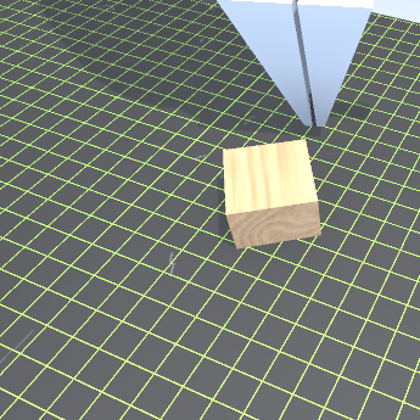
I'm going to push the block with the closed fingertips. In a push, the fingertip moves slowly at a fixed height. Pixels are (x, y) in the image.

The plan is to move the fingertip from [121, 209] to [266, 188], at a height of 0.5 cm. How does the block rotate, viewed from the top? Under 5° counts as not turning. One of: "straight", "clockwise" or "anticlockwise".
clockwise
